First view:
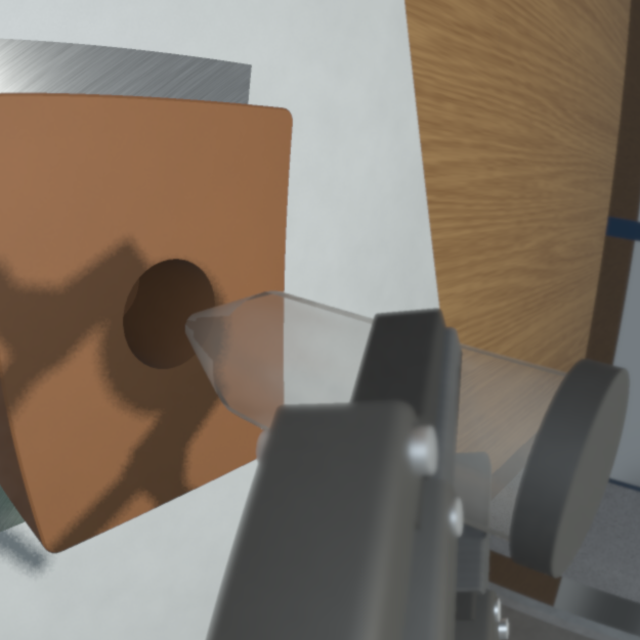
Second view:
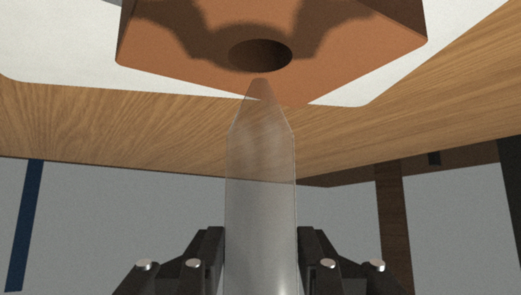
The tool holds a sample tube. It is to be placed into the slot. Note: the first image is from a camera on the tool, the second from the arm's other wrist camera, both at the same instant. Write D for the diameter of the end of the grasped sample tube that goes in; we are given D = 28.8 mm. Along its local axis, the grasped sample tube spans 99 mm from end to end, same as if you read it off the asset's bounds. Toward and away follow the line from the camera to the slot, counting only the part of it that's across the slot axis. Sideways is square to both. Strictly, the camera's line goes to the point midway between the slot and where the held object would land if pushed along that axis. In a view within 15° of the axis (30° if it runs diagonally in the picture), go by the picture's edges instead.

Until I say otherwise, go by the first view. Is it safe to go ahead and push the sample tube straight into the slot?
Yes. It's lined up and straight, so guide it straight in.
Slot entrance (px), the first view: (171, 314)
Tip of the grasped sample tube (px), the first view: (196, 326)
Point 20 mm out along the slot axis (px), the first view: (216, 334)
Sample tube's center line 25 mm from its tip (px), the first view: (262, 354)
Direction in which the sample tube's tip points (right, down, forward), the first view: [-0.86, -0.20, 0.47]
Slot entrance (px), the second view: (260, 57)
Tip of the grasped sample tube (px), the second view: (260, 81)
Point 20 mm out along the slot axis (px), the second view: (260, 98)
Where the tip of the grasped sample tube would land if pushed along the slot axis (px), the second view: (260, 57)
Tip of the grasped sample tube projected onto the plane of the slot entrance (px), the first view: (171, 315)
